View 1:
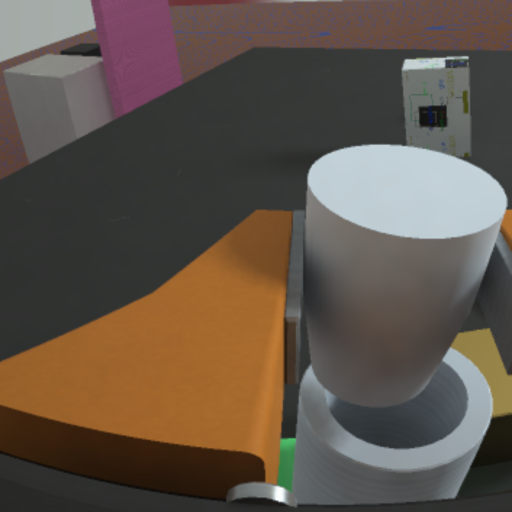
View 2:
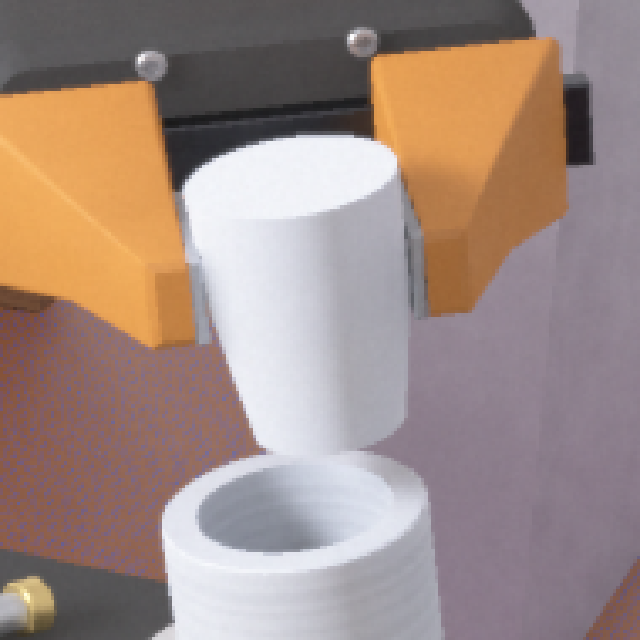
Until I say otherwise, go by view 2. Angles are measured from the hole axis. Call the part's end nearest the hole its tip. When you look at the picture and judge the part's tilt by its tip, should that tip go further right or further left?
The tip should go further left.
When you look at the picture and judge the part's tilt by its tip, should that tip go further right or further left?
The tip should go further left.
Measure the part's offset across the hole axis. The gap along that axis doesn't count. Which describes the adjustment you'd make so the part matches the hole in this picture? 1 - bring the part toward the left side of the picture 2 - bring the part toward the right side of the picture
1
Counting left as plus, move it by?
7 mm
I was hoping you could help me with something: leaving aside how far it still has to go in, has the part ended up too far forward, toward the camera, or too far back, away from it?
back
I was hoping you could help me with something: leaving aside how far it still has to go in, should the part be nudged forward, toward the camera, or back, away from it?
forward
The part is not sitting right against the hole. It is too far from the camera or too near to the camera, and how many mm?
Too far from the camera, by 3 mm.
